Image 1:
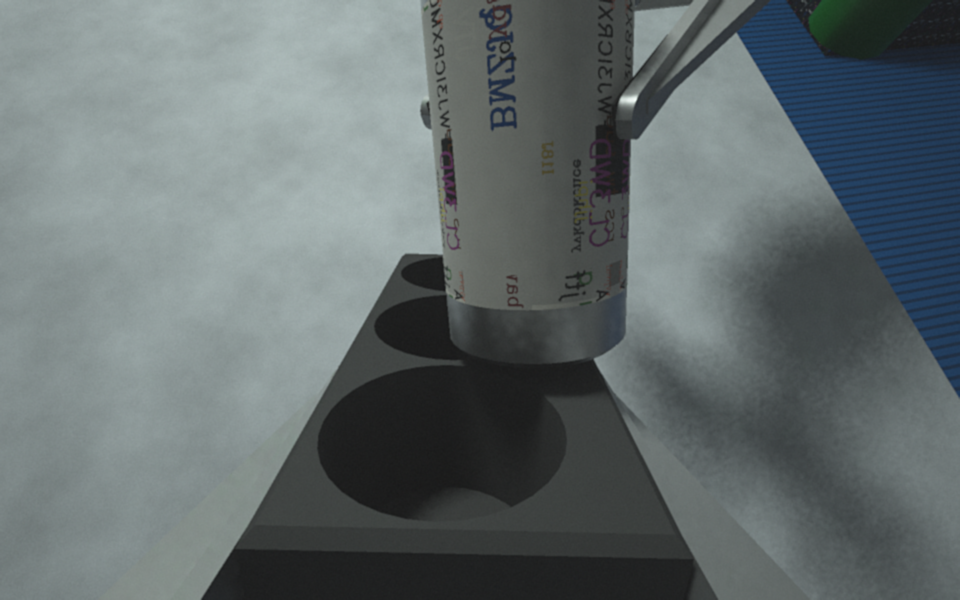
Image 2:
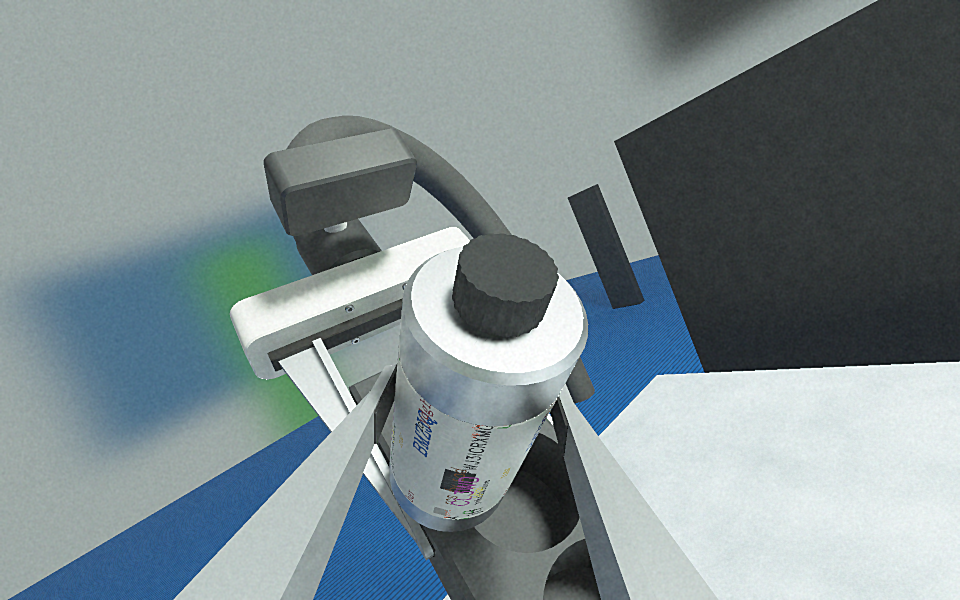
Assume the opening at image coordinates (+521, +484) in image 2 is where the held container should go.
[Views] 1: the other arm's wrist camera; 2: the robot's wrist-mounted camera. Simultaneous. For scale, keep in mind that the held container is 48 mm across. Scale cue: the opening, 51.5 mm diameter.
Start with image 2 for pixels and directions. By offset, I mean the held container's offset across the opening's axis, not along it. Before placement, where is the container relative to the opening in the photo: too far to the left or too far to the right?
It's too far to the left.
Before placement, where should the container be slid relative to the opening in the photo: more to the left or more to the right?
It should be slid more to the right.
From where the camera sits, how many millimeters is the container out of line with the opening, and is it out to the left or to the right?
30.1 mm, to the left
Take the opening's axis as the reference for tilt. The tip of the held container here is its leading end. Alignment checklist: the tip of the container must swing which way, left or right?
right
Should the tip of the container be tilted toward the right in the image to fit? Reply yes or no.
yes
